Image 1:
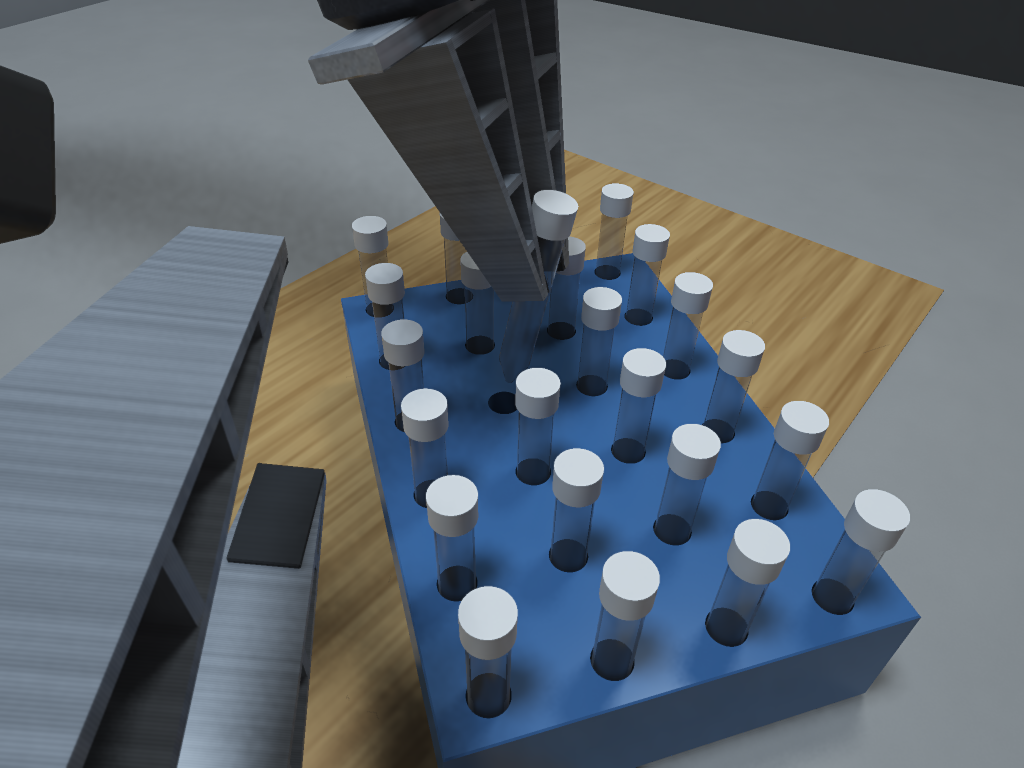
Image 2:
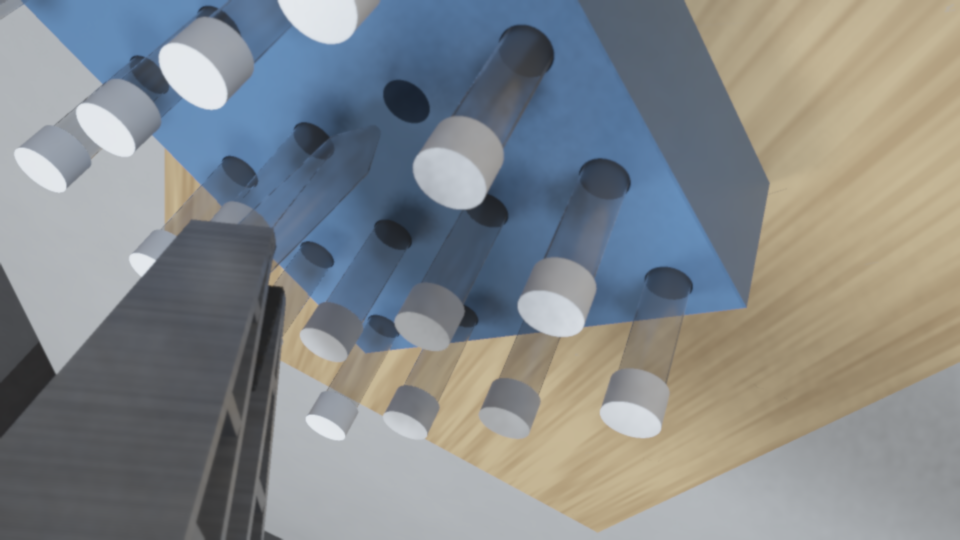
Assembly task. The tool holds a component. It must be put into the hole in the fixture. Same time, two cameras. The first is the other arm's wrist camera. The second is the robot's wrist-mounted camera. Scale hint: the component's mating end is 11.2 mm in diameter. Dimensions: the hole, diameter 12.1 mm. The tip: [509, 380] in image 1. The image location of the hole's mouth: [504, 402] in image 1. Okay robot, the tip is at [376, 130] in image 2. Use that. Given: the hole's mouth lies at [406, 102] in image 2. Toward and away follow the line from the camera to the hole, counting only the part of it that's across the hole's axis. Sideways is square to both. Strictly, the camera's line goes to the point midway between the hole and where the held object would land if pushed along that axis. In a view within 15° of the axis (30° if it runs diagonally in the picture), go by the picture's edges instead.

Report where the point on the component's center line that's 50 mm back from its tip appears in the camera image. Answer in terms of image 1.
[538, 267]

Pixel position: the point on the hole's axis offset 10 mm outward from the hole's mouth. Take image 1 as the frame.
[504, 382]

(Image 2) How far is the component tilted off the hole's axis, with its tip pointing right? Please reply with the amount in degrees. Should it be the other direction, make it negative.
7

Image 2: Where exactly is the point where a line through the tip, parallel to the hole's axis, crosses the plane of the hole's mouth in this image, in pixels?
[399, 99]

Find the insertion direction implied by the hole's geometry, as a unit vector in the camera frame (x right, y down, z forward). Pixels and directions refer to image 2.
[0.36, -0.71, 0.60]

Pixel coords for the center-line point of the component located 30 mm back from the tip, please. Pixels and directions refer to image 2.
[289, 214]

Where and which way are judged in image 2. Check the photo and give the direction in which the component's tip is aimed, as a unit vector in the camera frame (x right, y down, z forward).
[0.51, -0.67, 0.53]

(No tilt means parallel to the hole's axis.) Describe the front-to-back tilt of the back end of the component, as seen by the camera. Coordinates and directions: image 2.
Leaning away from the camera

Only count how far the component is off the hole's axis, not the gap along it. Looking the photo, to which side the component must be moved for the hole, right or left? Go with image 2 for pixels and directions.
Right

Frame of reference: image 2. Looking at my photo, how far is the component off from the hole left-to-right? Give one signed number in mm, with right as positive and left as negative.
-1.7 mm

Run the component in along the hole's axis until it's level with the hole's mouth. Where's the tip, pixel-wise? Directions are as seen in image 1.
[508, 404]

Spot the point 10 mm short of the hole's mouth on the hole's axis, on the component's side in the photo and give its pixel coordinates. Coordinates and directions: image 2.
[387, 127]
